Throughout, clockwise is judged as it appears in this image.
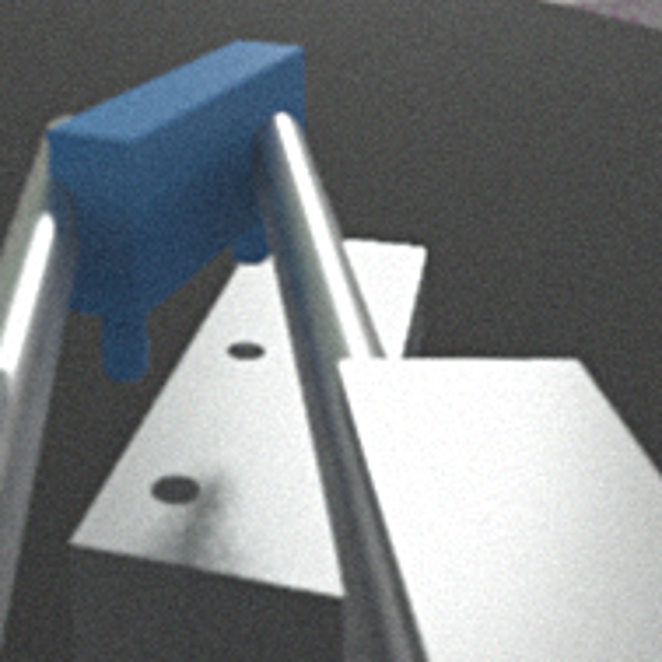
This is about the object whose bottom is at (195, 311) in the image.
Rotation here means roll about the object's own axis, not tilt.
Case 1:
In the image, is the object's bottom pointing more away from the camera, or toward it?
away
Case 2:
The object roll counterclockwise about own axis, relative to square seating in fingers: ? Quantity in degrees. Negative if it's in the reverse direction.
-28
